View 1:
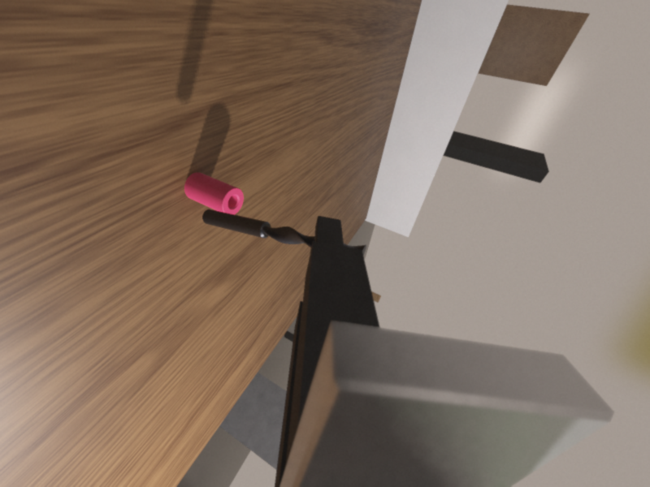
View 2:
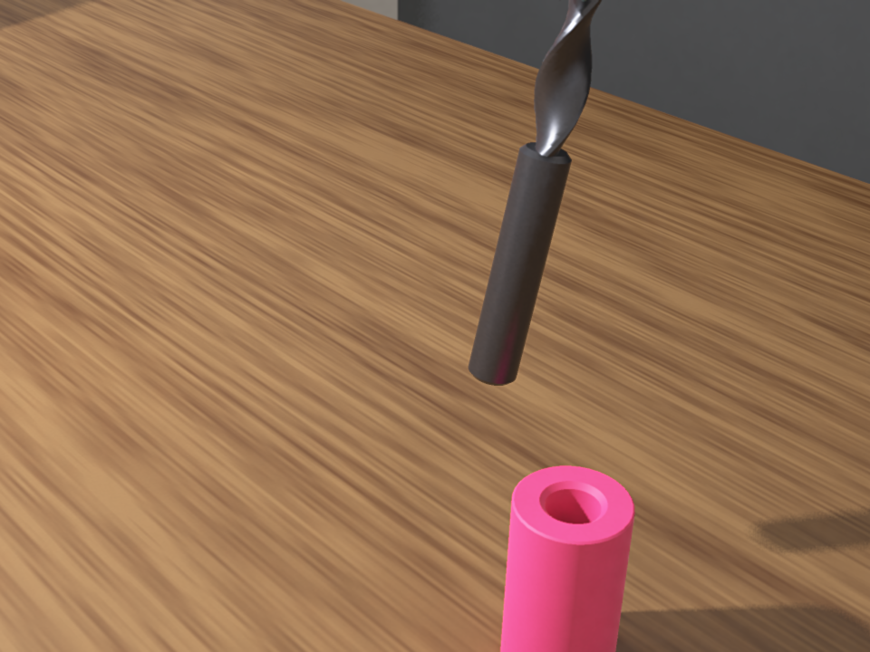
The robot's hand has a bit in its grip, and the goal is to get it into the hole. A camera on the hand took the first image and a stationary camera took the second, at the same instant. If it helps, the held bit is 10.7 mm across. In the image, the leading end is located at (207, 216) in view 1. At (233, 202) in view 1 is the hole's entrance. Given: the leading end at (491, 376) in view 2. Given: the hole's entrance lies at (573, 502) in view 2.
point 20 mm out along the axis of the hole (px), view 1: (253, 210)
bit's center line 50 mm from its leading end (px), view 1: (265, 230)
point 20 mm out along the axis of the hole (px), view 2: (582, 418)
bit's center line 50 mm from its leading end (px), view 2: (545, 155)
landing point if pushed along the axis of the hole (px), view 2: (489, 409)
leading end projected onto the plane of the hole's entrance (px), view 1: (198, 212)
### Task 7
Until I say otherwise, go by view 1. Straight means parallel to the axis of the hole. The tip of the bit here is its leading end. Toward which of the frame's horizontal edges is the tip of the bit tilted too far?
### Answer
Toward the bottom edge
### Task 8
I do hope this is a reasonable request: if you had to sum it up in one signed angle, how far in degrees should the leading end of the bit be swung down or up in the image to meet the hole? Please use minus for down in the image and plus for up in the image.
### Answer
+9°
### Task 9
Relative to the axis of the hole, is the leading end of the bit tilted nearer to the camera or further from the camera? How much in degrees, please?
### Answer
further, 7°
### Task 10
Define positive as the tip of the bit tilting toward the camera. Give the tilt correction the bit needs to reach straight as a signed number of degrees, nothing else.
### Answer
7
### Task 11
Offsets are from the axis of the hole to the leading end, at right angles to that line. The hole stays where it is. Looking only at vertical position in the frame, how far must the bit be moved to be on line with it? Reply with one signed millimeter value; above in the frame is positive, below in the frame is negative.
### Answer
+18.0 mm
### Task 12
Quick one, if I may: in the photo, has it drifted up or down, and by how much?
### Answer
Down, 18.0 mm
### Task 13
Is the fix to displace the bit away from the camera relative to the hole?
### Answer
Yes
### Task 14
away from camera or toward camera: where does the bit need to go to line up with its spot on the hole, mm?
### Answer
away from camera, 30.0 mm
